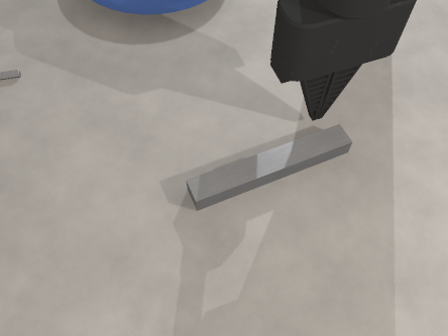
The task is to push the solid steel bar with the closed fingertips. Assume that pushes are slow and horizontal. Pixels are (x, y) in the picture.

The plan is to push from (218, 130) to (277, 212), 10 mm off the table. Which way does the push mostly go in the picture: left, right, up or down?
down

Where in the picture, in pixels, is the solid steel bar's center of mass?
(271, 165)

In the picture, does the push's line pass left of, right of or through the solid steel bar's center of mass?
Left of it

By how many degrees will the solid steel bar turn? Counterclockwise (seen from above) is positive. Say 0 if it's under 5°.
42
